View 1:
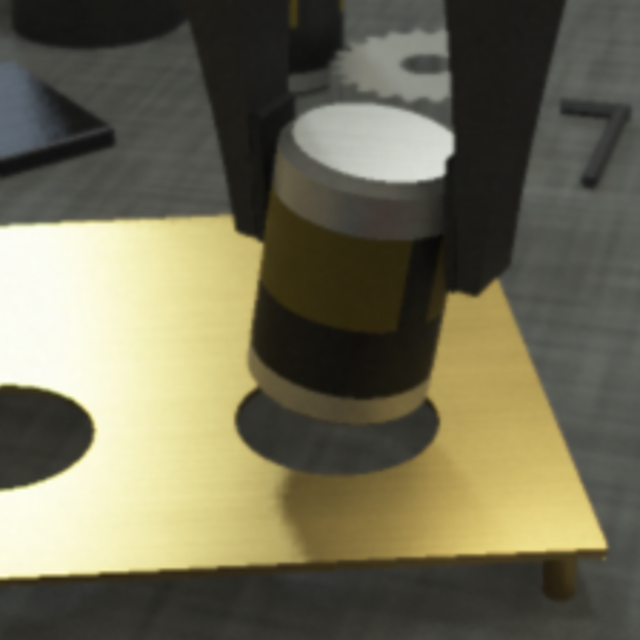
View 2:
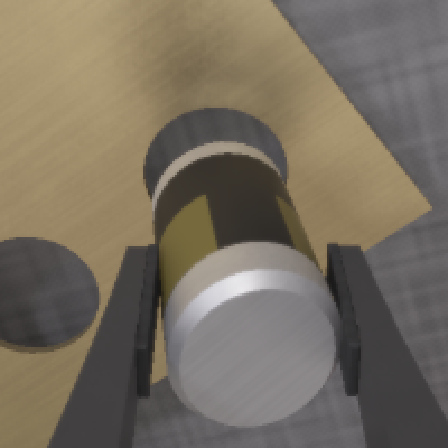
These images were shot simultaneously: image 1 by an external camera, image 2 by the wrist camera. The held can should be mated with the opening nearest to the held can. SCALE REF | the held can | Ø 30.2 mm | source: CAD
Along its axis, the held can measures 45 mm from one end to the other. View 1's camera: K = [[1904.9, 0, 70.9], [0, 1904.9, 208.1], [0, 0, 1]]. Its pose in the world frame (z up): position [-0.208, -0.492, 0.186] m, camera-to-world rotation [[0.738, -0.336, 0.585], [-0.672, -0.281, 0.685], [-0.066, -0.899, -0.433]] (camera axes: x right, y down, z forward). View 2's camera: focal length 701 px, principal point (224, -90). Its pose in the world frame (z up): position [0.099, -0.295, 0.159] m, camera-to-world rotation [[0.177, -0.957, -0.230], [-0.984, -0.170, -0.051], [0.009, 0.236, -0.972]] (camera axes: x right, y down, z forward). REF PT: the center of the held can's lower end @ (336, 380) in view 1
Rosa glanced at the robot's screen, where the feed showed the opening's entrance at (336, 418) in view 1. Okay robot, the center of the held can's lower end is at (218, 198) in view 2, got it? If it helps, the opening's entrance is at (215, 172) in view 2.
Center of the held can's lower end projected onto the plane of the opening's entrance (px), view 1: (336, 422)

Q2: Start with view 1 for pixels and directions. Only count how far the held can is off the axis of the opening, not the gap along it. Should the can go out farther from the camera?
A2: Yes

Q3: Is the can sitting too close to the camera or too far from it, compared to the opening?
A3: Too close
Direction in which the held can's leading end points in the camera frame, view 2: [-0.16, -0.19, 0.97]
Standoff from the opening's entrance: 8.2 mm
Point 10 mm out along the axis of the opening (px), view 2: (215, 199)
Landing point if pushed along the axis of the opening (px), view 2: (218, 176)
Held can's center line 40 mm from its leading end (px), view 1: (372, 167)

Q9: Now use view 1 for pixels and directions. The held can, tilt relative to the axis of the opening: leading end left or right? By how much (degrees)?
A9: Left, 9°
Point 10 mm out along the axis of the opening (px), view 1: (335, 367)

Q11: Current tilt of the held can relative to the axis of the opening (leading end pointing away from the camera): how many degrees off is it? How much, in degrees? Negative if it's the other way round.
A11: 2
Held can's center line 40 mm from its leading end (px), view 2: (253, 337)

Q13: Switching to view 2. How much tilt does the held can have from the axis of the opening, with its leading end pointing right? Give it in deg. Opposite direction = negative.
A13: -8

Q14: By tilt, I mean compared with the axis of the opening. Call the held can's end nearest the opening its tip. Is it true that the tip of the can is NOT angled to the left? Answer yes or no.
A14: no
